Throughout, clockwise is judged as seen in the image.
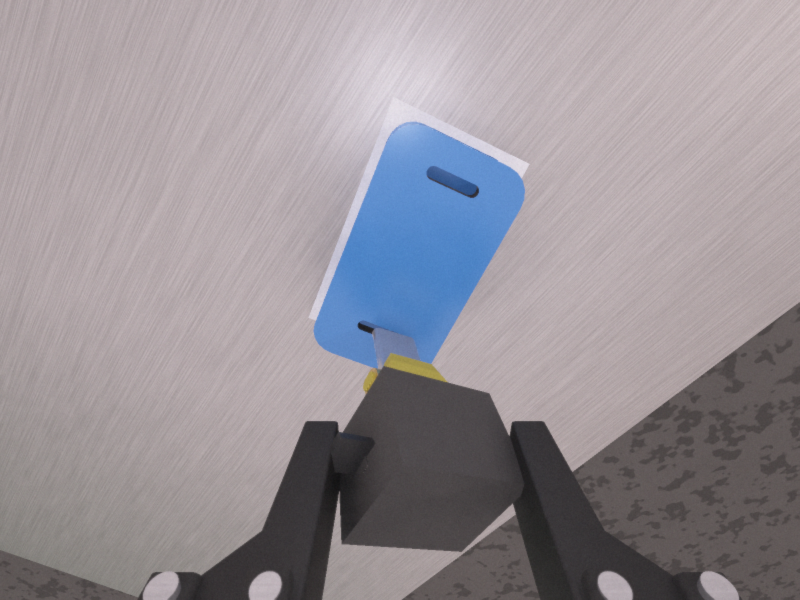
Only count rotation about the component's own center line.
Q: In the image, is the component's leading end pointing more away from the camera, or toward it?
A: away
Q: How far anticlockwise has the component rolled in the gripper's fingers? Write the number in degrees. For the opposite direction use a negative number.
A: -27
